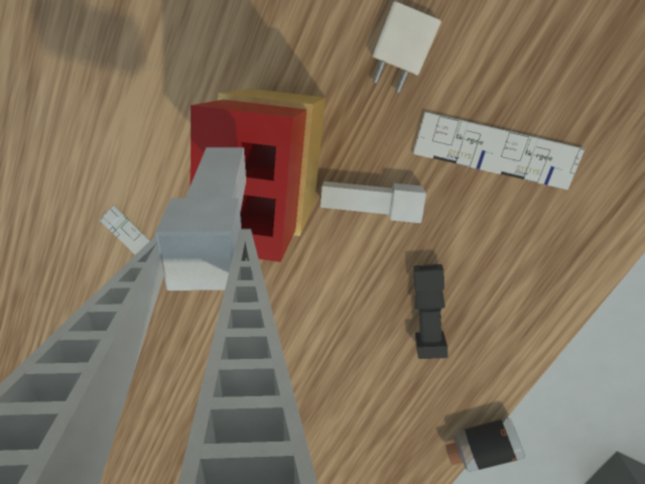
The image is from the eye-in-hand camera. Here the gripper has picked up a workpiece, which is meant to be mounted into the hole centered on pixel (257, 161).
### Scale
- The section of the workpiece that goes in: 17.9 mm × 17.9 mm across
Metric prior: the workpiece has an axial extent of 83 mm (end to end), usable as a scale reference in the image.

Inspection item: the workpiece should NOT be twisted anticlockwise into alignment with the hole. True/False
True

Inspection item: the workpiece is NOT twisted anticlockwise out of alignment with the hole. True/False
False

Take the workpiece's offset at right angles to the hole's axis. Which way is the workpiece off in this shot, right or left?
It's off to the left.

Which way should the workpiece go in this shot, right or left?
It should go right.

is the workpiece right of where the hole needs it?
no

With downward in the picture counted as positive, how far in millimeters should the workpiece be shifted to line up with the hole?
+2 mm

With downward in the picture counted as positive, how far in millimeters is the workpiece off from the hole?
-2 mm

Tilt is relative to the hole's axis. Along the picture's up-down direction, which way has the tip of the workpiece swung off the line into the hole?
Upward

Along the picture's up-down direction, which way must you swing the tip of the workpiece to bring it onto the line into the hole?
Downward

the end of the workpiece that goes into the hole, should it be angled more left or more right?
right
